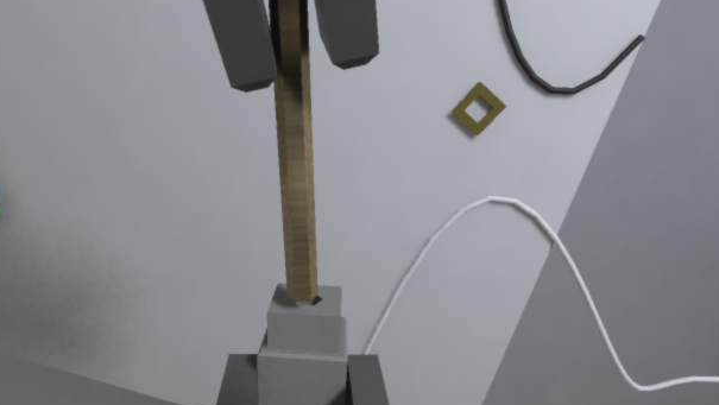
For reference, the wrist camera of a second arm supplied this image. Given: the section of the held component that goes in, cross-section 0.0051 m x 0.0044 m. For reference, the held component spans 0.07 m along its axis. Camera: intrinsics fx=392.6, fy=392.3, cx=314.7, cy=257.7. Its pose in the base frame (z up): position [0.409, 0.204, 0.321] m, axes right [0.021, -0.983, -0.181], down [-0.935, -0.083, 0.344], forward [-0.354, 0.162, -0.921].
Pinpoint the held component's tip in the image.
(302, 296)
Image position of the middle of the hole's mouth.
(306, 298)
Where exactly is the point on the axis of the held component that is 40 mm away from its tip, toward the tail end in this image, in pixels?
(289, 22)
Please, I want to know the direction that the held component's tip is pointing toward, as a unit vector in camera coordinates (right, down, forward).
[0.03, 0.94, 0.34]
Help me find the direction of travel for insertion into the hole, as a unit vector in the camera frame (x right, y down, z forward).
[-0.03, 0.93, 0.37]
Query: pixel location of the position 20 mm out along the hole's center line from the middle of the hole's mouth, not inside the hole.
(309, 186)
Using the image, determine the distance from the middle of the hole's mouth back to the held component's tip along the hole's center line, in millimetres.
2.4 mm
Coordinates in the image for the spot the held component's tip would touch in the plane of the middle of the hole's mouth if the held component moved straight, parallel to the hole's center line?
(302, 309)
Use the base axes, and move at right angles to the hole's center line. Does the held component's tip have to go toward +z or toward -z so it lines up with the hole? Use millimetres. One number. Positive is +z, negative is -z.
-4.1
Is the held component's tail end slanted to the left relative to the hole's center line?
yes
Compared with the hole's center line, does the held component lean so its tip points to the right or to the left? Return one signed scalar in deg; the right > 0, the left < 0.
+4
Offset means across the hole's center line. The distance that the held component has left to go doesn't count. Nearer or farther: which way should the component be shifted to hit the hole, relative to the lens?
Farther
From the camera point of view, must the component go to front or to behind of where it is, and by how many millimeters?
To behind, 4.0 mm
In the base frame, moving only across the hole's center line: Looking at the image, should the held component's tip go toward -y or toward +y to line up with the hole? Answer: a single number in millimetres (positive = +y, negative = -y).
+0.1
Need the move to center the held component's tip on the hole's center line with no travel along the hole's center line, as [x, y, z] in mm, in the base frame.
[0.0, 0.1, -4.1]
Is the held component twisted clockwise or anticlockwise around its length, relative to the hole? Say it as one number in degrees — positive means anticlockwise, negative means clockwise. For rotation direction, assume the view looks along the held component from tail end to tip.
+8
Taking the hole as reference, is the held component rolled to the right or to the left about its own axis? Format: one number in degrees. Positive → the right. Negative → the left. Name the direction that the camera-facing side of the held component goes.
+8
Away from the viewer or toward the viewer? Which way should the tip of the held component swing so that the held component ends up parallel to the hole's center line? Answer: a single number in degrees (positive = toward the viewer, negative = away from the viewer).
-2
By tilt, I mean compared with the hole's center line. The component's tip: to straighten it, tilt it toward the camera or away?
Away, by 2°.
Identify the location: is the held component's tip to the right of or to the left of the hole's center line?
left
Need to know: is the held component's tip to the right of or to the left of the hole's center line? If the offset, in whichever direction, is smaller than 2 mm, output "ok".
ok
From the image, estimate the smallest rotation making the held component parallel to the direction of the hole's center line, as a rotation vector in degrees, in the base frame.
[0, -1, -4]
